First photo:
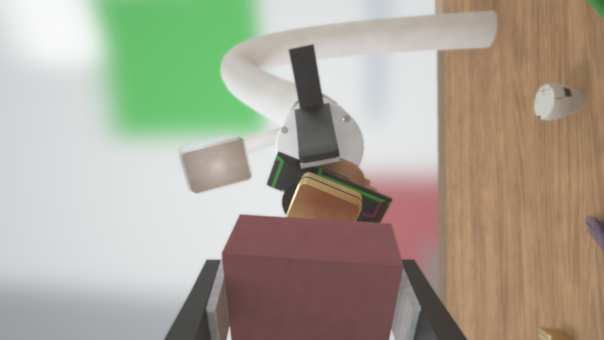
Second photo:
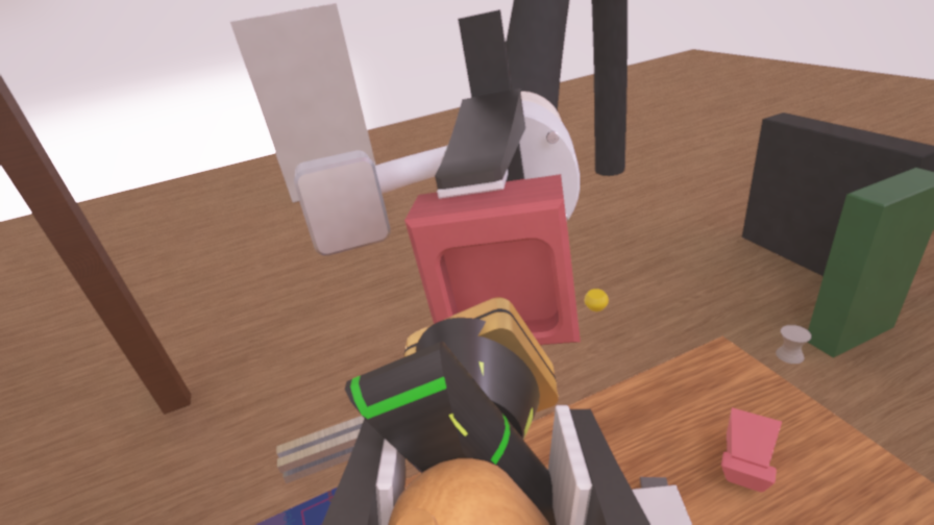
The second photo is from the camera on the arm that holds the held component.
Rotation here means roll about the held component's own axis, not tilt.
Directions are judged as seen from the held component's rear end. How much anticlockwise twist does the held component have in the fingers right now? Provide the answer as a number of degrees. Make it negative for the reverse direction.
32
